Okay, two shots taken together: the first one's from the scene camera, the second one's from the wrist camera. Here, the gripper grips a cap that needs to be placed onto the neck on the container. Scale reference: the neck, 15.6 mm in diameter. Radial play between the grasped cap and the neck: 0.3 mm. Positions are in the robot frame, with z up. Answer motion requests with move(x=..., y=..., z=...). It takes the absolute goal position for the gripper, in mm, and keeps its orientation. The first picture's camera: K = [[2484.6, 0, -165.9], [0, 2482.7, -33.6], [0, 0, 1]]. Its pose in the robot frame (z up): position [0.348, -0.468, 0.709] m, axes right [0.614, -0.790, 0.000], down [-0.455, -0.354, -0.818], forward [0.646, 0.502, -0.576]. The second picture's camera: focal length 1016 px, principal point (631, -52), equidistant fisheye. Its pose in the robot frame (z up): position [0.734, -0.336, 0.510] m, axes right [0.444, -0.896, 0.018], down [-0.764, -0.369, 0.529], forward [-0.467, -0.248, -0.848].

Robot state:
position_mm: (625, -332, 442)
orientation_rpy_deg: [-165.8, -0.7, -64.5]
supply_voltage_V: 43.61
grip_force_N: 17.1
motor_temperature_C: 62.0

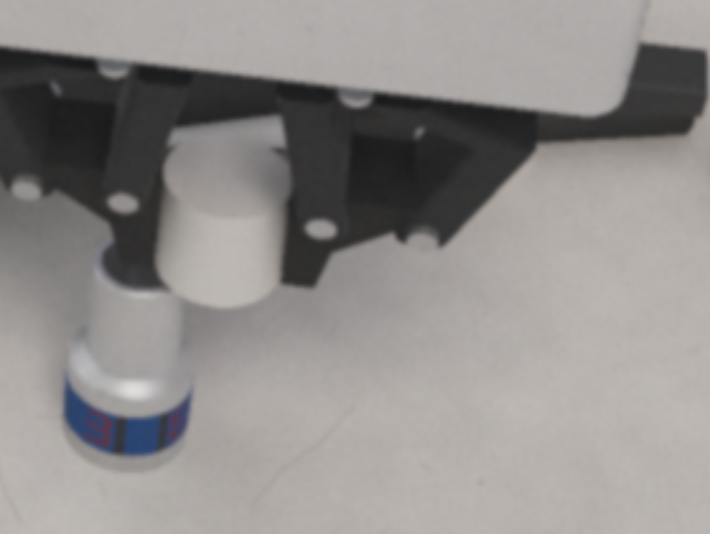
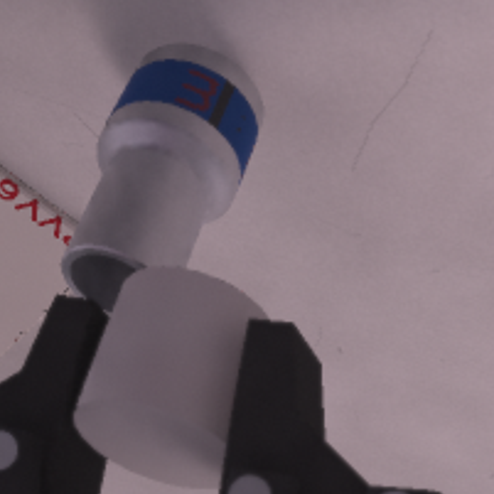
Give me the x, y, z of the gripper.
(625, -332, 442)

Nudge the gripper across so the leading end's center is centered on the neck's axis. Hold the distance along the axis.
move(x=620, y=-320, z=442)
